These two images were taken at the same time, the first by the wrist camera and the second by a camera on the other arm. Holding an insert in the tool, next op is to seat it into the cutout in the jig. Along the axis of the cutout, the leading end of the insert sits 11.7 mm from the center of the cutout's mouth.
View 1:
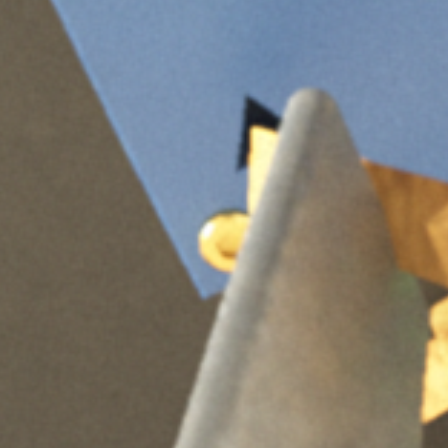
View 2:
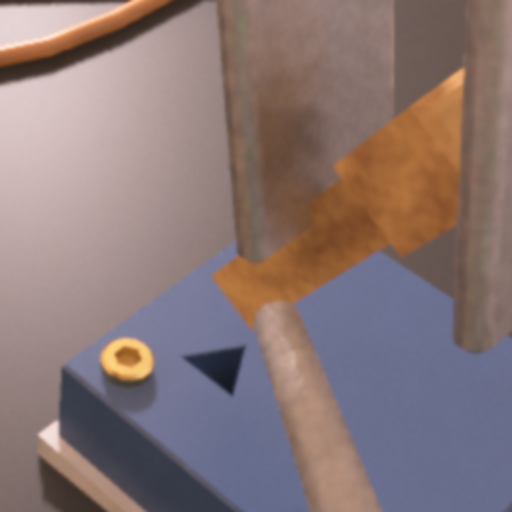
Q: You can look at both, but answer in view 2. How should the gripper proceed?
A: Swing the insert's rear end 23 degrees left and 17 degrees farther from the camera, pivoting on its tip. Shift the insert 0.9 mm left and 1.4 mm closer to the camera. Then push it straight in.

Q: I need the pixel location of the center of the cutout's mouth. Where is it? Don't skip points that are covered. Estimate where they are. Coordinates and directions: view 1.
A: (266, 136)

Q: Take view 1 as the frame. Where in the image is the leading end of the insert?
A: (272, 169)

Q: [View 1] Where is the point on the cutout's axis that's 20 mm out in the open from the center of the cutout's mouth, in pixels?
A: (290, 226)

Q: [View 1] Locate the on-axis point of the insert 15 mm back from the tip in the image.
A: (374, 202)

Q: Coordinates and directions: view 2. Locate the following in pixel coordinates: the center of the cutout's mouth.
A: (220, 365)

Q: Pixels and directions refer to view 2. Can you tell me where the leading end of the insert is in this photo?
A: (243, 293)

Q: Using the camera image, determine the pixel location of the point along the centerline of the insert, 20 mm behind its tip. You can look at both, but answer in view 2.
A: (340, 226)

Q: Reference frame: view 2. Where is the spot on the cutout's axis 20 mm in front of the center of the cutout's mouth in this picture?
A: (244, 248)

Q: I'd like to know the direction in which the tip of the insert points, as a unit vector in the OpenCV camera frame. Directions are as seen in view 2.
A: [-0.38, 0.33, 0.86]

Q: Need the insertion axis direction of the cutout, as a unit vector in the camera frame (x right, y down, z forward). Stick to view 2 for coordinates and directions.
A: [-0.06, 0.68, 0.73]

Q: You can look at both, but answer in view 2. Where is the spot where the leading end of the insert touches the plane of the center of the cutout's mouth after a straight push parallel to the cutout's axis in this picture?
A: (229, 358)

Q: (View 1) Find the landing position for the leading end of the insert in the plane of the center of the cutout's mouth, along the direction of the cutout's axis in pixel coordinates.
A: (259, 121)

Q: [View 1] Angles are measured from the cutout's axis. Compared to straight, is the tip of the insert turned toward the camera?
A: No

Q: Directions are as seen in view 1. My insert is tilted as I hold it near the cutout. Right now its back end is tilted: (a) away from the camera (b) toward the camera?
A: b
